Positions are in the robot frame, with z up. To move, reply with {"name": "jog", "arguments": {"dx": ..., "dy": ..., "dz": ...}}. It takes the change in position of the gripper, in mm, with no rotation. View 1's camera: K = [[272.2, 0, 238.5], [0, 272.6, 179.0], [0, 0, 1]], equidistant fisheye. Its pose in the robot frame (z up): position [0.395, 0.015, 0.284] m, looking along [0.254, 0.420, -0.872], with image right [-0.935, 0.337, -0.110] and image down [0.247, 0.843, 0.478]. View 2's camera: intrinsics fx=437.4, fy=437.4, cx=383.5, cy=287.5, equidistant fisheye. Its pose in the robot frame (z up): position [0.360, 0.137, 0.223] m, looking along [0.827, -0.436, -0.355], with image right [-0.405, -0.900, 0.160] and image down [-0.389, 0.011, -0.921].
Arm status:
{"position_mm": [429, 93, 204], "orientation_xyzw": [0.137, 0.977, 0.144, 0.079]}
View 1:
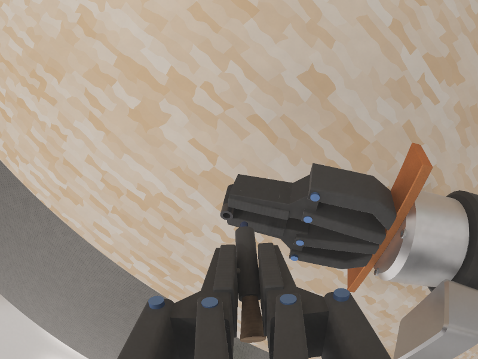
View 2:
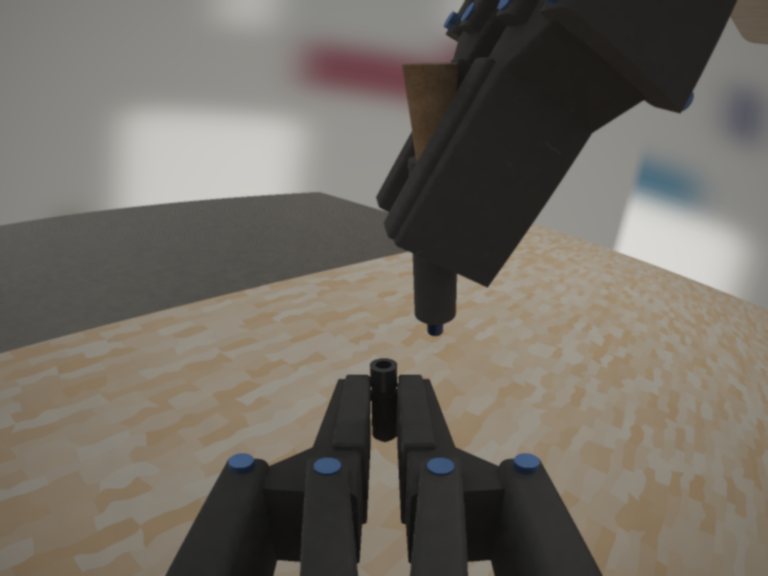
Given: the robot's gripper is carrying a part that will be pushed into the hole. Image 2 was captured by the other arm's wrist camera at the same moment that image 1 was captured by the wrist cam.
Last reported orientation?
[0.137, 0.977, 0.144, 0.079]
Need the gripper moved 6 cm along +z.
{"name": "jog", "arguments": {"dx": 0, "dy": 0, "dz": 60}}
